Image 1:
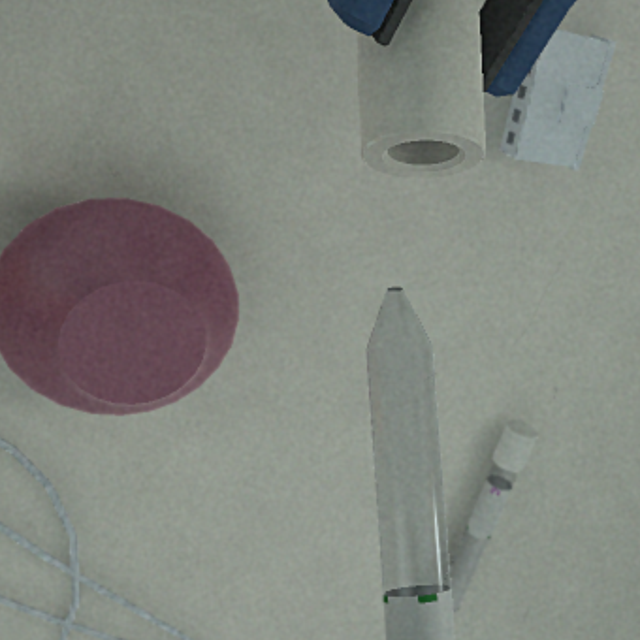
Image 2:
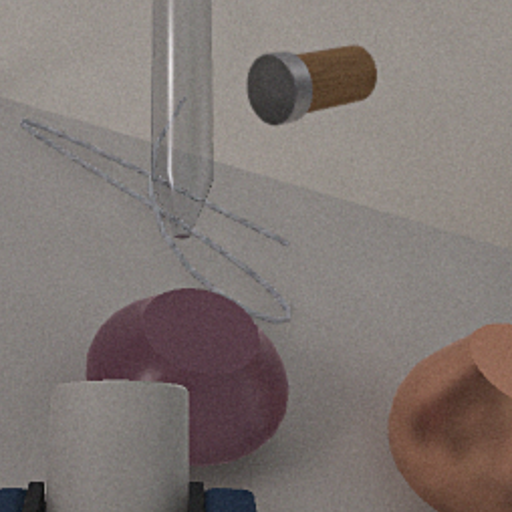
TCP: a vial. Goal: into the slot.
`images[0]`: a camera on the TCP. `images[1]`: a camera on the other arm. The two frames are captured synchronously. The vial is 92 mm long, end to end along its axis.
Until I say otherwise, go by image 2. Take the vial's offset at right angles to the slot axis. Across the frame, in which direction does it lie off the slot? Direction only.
right
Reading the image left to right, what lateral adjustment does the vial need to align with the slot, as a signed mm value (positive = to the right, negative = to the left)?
-9.2 mm
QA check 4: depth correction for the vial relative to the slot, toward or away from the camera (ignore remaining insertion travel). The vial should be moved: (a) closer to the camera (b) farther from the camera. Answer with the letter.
b
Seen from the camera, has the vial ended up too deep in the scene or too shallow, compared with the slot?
Too shallow
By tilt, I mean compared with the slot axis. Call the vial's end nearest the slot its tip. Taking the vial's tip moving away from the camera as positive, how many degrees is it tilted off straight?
2°
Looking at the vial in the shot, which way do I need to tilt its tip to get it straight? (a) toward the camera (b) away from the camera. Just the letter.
a
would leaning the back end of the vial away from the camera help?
yes
